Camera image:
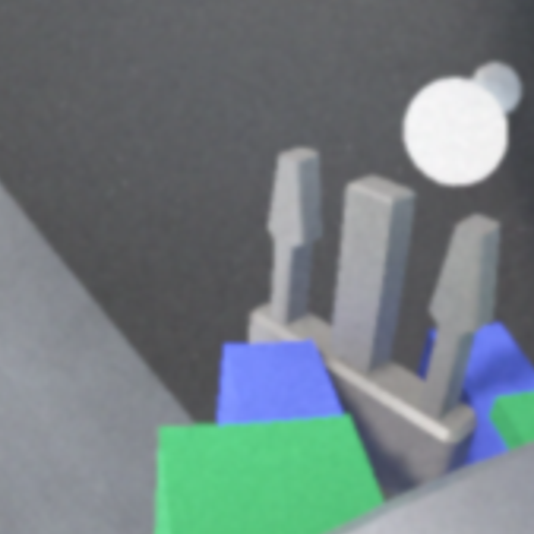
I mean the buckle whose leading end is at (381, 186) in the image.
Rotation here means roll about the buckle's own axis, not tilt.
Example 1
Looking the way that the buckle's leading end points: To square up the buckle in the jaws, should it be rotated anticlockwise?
yes

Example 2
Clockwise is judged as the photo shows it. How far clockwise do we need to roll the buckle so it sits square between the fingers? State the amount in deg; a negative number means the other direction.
31
